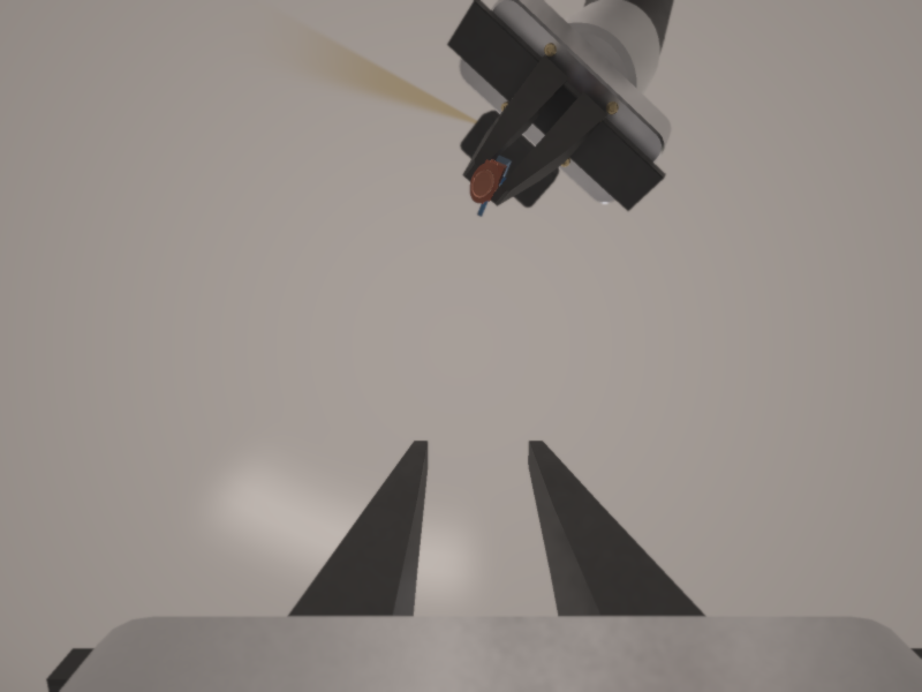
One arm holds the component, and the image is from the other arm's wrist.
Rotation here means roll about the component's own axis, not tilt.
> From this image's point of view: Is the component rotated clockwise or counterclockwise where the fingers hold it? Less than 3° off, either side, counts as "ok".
Counterclockwise
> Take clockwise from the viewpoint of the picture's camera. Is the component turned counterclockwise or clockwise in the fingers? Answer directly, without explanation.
Counterclockwise
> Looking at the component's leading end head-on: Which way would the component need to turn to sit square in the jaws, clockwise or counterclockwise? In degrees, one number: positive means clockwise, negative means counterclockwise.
18
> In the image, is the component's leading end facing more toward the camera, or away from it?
Toward
